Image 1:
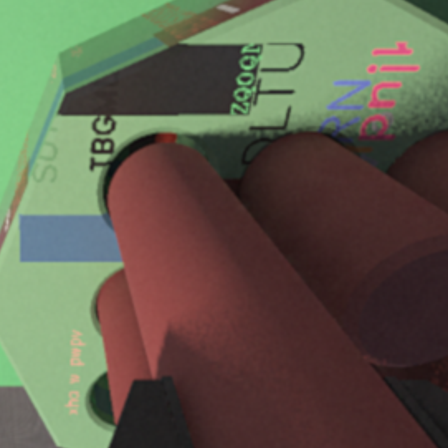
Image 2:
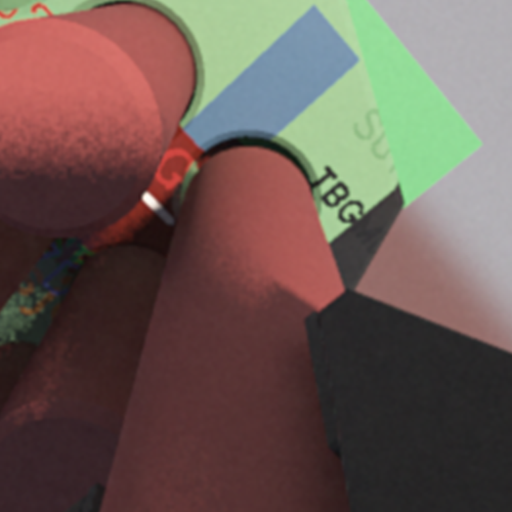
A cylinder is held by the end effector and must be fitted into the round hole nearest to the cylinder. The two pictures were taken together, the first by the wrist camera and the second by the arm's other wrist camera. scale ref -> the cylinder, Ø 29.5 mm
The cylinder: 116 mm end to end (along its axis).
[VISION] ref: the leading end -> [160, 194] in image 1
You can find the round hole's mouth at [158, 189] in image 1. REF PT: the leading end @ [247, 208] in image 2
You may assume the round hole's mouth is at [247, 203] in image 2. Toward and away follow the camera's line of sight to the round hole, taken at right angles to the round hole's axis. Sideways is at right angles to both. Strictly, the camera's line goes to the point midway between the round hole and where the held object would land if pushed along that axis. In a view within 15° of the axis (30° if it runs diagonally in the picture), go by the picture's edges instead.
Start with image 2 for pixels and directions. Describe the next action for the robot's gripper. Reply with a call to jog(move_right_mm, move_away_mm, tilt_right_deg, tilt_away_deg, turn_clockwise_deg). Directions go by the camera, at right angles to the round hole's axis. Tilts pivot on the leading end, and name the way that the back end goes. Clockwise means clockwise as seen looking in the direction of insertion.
jog(-0.1, -0.1, 0, 0, 0)
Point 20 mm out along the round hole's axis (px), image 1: [171, 217]
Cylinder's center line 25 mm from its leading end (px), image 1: [178, 231]
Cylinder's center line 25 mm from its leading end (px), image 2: [248, 248]
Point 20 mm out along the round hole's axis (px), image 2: [248, 232]
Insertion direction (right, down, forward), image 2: [0.02, -0.36, 0.93]
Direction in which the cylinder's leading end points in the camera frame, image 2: [0.02, -0.36, 0.93]
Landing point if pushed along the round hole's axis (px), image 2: [247, 204]
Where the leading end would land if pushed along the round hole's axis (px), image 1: [158, 189]
